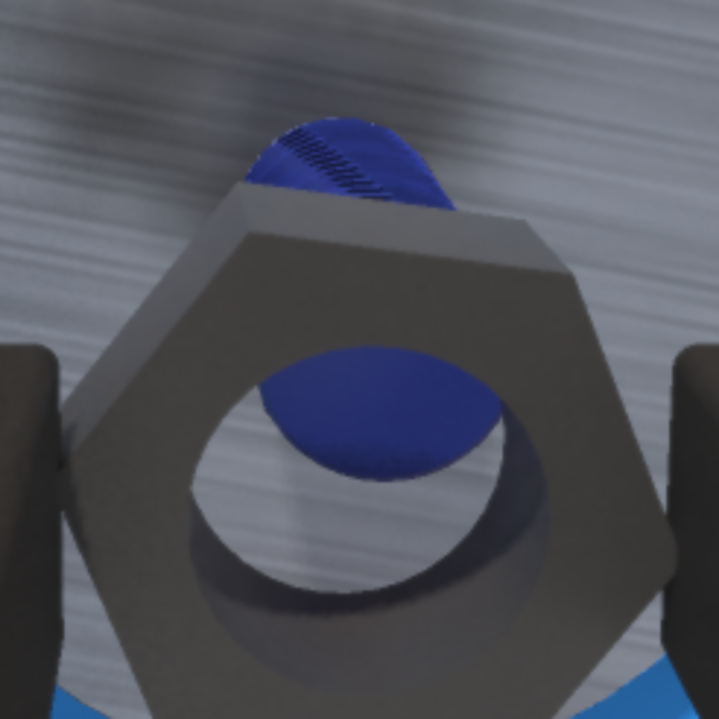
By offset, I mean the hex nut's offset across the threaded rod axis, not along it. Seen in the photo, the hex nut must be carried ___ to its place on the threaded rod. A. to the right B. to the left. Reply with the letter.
A
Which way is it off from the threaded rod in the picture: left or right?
Left
